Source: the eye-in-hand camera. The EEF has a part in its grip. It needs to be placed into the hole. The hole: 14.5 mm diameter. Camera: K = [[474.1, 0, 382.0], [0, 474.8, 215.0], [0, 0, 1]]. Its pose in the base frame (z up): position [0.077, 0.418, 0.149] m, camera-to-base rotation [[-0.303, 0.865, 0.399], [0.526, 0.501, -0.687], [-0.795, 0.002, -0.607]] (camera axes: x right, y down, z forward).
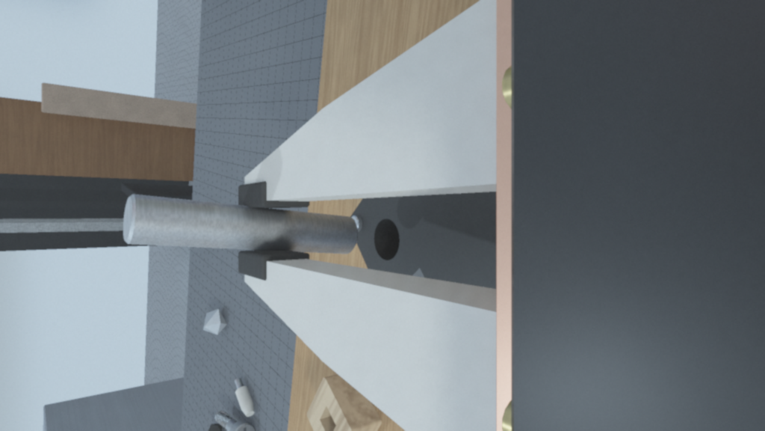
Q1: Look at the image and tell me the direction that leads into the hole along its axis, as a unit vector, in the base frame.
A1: [0.00, 0.00, -1.00]
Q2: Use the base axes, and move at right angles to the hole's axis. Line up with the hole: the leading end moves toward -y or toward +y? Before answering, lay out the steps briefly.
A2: Move toward the bottom of the picture ≈ 1.9 mm, along [0.83, 0.55, 0.00]
Move away from the viewer ≈ 2.1 mm, along [0.55, -0.83, 0.00]
y: 1.9 × 0.55 + 2.1 × -0.83 = -0.7 mm
So: -y
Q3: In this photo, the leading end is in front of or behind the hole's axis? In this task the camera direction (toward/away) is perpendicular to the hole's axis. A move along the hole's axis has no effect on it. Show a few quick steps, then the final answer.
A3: Leading end at (348, 235), hole at (386, 239)
Gap along the axis ≈ 17.0 mm
Pushed straight in, it lands at (389, 233)
Its miss has a component of 3.8 px toward the viewer
Scale that way ≈ 1.78 px/mm
Offset = 3.8 / 1.78 = 2.1 mm
So: in front
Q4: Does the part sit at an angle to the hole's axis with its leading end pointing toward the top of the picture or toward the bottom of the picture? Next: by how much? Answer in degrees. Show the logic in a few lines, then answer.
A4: Leading end at (348, 235)
50 mm back along its center line: (187, 223)
If it were straight, that would be at (186, 240)
The difference has a component of 17.3 px toward the top of the picture
At about 3.87 px/mm, that's 17.3 / 3.87 = 4.5 mm
Its tail end leans asin(4.5 / 50) = 5° that way, so its leading end points toward the bottom of the picture
So: 5 degrees down
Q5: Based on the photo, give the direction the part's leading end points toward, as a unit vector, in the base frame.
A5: [0.07, 0.05, -1.00]
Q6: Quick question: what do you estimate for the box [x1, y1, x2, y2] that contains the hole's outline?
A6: [374, 218, 399, 260]
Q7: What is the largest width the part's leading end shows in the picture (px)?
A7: 33
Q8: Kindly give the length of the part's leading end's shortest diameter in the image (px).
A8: 18
